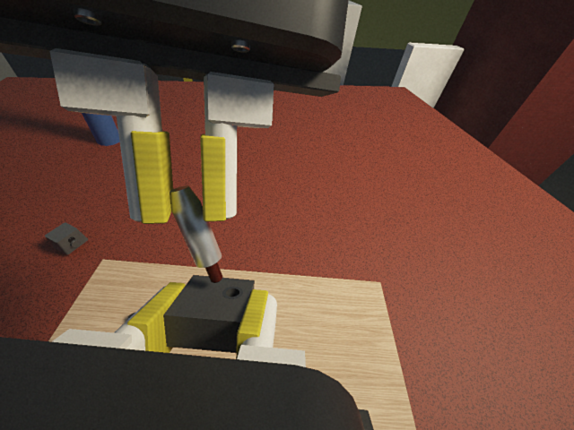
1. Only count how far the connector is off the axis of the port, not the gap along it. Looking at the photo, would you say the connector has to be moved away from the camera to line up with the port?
No
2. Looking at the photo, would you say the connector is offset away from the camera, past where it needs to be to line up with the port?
Yes
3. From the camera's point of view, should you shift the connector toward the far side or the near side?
The near side
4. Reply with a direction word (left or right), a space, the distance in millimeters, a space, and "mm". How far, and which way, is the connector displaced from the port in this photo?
left 6.6 mm
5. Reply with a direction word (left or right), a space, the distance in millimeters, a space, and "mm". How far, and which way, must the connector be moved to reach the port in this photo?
right 6.6 mm
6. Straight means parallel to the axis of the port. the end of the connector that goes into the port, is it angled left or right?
right
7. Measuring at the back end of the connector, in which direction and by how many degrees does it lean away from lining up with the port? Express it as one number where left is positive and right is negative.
+18°
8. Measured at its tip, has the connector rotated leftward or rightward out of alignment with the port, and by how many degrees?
Rightward, 18°
